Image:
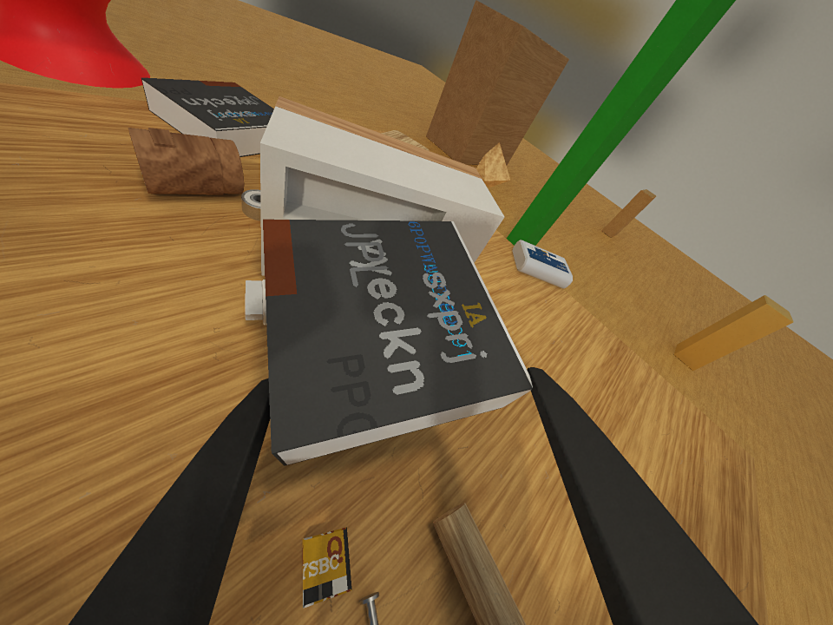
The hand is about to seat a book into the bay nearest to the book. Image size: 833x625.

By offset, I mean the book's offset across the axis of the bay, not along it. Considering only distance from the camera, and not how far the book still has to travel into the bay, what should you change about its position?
Move it farther from the camera
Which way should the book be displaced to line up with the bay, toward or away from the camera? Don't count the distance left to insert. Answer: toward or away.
away
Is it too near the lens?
Yes
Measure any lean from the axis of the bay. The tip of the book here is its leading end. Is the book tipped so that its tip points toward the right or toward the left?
Its tip points toward the left.
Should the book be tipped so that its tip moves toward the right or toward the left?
Its tip should move toward the right.
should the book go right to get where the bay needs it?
yes
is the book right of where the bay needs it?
no
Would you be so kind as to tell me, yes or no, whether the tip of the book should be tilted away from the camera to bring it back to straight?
Yes
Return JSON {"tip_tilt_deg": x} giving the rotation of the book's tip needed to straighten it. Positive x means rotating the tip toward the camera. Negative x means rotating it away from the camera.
{"tip_tilt_deg": -8}
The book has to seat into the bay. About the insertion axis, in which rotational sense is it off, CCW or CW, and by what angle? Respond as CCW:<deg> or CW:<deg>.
CCW:9
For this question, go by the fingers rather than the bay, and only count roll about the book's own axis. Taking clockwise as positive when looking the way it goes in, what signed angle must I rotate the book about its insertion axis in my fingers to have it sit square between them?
-13°
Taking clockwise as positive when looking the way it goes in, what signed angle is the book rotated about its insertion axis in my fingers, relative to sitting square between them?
13°
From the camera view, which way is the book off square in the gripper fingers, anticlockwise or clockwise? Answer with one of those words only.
clockwise
